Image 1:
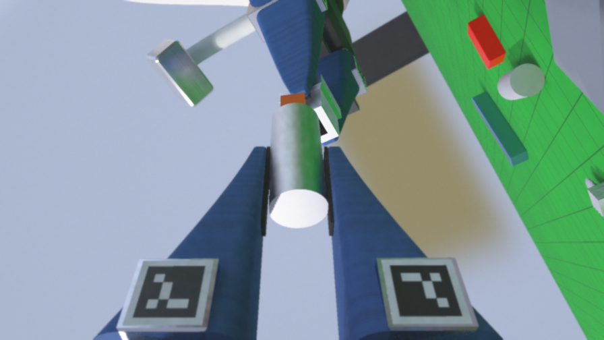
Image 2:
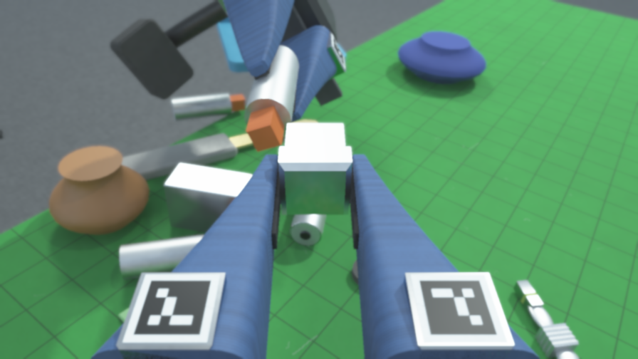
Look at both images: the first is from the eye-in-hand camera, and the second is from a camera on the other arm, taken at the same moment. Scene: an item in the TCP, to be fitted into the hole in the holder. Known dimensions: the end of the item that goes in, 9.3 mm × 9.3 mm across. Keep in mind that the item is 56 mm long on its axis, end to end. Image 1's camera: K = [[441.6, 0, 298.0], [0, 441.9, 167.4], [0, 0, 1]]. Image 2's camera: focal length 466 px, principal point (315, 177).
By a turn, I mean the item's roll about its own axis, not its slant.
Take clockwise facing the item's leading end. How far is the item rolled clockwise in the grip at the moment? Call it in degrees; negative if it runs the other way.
8
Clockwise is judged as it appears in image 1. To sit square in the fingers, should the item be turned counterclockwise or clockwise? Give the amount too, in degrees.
8° clockwise
